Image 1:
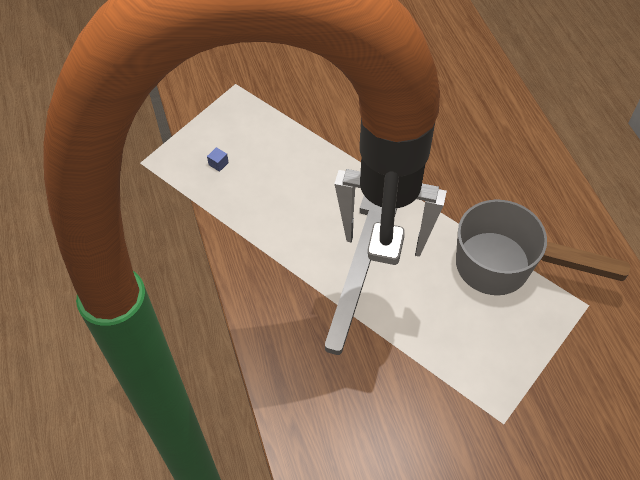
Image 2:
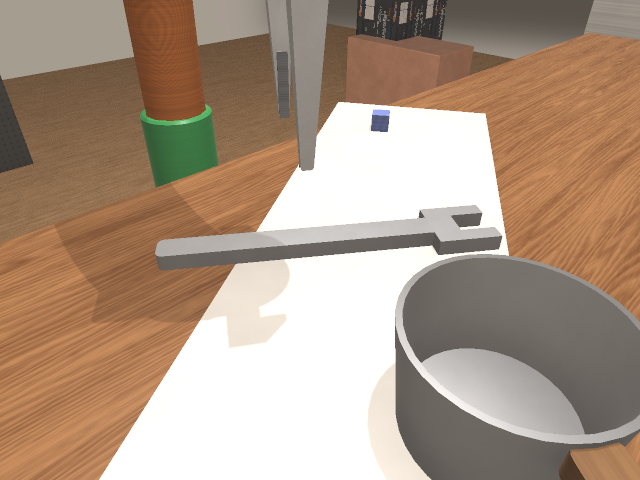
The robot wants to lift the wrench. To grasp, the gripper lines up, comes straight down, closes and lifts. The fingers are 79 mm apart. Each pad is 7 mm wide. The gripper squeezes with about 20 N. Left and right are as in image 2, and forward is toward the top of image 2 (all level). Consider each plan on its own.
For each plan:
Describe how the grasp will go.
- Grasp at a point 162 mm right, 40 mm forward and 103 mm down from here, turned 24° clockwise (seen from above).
It swings in the fingers, since they grip too far from its center of mass.
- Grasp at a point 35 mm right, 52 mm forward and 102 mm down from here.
It's held firmly, and lifts cleanly.
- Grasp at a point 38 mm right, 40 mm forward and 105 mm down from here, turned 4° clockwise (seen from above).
It's held firmly, and lifts cleanly.
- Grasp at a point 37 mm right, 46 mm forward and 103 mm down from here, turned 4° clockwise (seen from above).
It's held firmly, and lifts cleanly.
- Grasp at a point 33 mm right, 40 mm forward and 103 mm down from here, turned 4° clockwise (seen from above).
It's held firmly, and lifts cleanly.
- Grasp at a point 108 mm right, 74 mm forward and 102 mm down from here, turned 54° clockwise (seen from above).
A finger hits the wrench on the way in.
